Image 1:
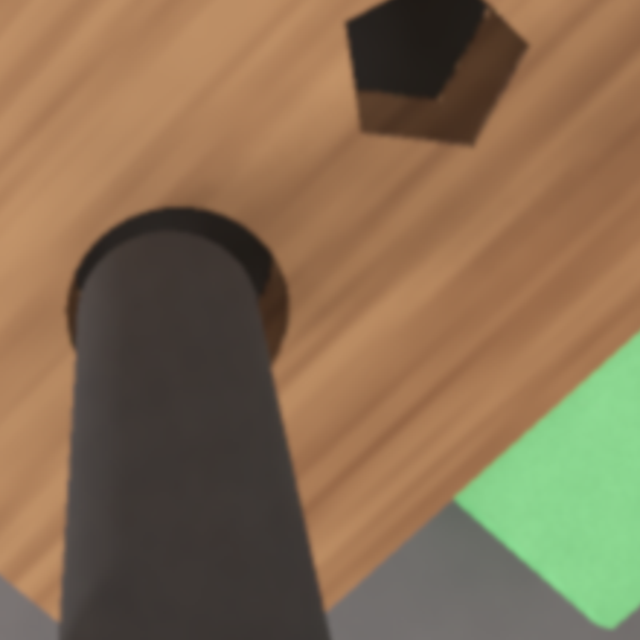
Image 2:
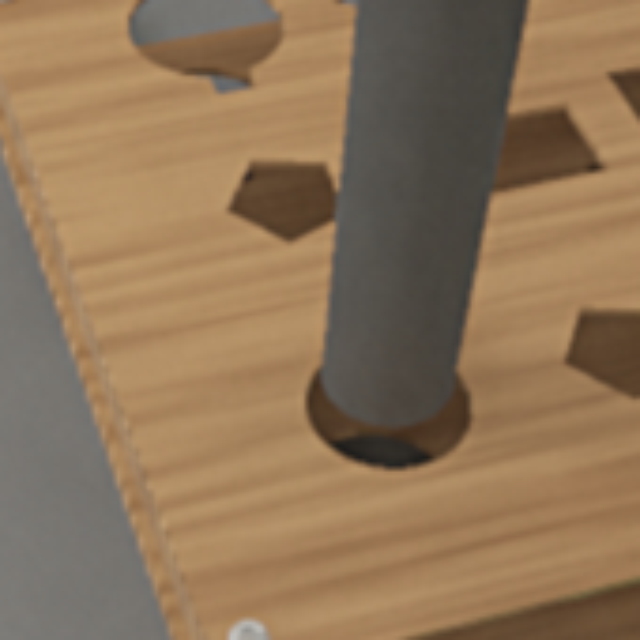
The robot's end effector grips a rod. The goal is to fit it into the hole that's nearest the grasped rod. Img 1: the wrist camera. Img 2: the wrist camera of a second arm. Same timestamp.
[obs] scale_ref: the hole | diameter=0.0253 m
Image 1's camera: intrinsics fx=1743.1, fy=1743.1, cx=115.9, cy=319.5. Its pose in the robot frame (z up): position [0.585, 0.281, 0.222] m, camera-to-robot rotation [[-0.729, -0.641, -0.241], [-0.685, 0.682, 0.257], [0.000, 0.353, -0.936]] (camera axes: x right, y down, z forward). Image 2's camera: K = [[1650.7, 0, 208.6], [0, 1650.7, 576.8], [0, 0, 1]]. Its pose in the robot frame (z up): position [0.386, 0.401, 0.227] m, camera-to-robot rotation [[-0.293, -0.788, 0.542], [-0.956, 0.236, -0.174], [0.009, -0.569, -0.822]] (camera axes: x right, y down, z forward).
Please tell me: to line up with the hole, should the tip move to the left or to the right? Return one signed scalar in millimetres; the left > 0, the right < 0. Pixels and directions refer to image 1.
-1
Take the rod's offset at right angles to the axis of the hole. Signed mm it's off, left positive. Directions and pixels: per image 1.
1 mm
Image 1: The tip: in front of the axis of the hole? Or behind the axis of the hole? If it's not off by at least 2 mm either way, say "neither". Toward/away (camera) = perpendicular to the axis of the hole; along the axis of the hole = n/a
neither
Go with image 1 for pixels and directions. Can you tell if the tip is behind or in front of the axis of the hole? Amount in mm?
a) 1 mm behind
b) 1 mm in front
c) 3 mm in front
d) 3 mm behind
b
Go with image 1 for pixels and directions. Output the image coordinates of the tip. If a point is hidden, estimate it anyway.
x=167, y=311
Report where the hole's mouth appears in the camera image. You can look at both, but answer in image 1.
x=178, y=313
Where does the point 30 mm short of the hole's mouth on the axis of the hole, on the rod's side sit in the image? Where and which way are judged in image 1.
x=188, y=422
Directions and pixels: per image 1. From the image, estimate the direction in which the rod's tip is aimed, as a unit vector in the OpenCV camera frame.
[0.00, -0.35, 0.94]
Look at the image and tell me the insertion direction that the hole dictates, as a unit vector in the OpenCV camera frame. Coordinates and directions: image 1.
[0.00, -0.35, 0.94]
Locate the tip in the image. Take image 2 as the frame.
x=386, y=384
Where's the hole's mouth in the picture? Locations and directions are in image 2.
x=388, y=404
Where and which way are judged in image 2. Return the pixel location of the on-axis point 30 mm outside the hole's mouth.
x=410, y=258
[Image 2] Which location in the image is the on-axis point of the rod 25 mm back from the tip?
x=404, y=262
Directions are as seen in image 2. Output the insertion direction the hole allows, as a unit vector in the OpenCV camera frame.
[-0.01, 0.57, 0.82]
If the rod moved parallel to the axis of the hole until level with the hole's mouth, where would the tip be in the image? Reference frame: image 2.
x=384, y=395
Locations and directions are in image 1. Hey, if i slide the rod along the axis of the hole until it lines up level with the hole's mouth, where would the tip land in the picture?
x=166, y=303
